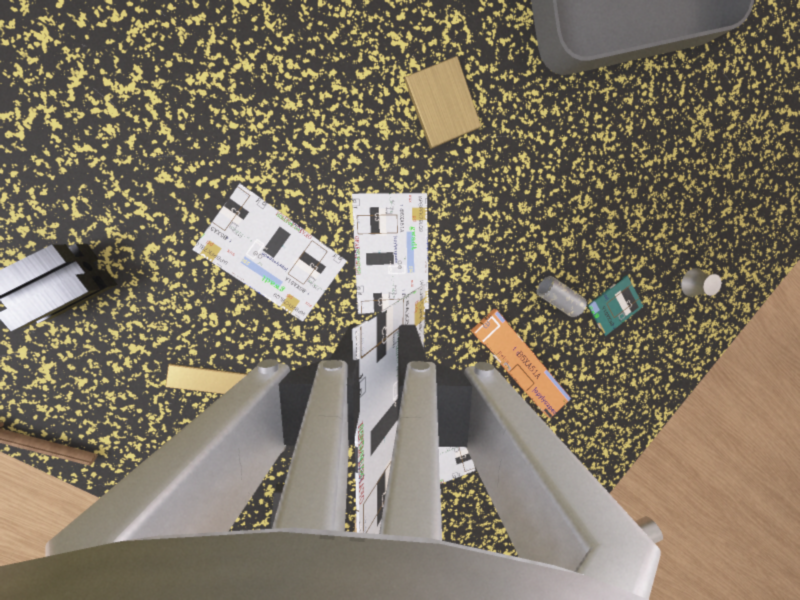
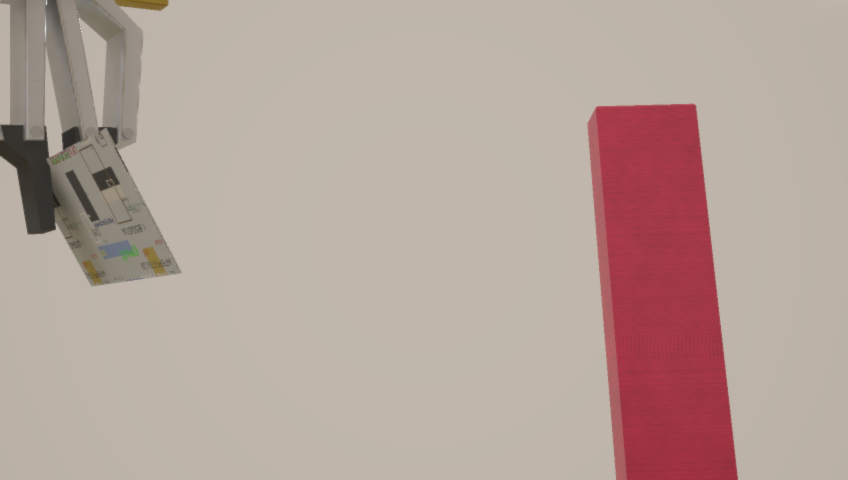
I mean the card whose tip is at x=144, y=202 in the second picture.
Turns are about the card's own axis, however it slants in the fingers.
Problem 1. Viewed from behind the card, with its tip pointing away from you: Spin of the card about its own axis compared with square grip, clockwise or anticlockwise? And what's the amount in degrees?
Clockwise, 24°

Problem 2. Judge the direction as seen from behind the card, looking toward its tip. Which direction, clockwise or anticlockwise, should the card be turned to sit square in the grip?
Anticlockwise

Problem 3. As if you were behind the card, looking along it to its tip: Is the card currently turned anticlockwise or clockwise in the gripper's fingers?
Clockwise
